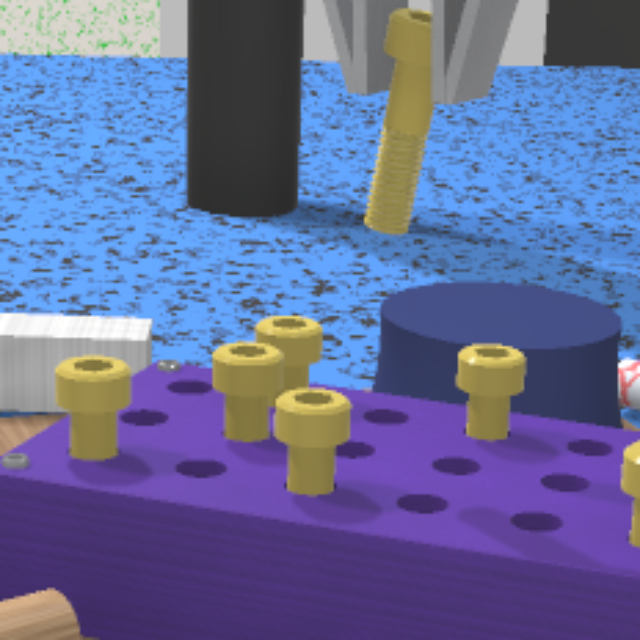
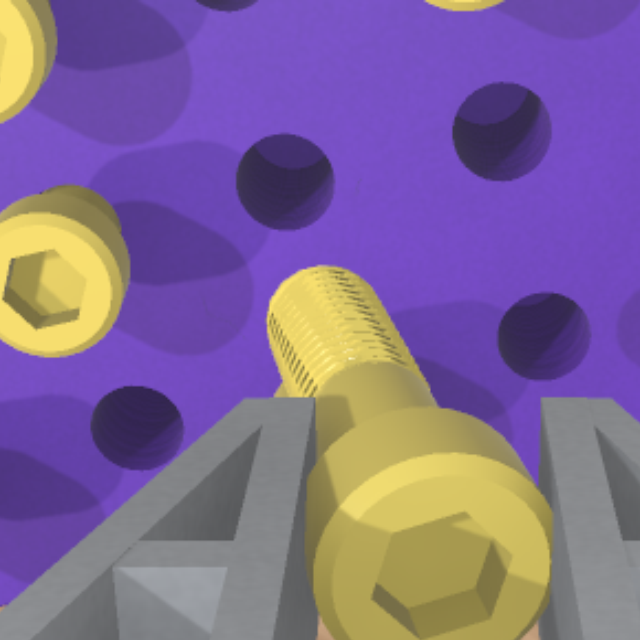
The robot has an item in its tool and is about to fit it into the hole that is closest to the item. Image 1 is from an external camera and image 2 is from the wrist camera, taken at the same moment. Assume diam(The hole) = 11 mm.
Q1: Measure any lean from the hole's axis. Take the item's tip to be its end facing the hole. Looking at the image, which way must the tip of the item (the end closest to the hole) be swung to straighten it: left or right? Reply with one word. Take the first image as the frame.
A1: right
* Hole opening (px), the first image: (350, 449)
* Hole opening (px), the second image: (285, 182)
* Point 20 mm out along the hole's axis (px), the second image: (278, 237)

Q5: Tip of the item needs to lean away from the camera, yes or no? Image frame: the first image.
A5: No

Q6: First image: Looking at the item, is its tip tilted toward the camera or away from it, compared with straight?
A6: away
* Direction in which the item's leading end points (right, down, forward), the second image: [-0.21, -0.45, 0.87]
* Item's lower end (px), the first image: (386, 226)
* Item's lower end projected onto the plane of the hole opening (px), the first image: (375, 451)
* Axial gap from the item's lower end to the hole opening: 51 mm
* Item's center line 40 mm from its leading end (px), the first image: (422, 45)
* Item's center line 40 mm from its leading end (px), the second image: (422, 534)
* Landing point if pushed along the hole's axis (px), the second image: (330, 159)
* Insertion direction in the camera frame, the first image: [-0.08, 0.94, 0.33]
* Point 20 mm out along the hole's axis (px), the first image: (354, 364)
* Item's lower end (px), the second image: (323, 319)
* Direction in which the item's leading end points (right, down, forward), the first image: [-0.24, 0.89, 0.39]
